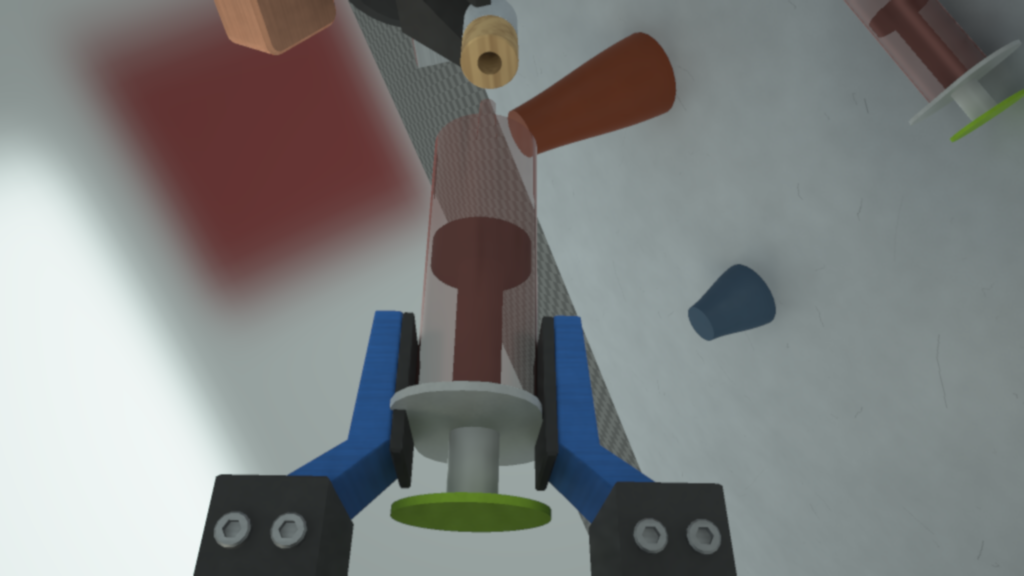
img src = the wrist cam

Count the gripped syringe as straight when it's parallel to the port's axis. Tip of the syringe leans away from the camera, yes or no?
No
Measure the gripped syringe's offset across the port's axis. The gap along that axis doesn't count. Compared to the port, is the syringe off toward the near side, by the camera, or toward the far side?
Toward the far side, 1.9 mm.
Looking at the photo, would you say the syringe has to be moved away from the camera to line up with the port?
No
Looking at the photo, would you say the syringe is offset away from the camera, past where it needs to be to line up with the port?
Yes
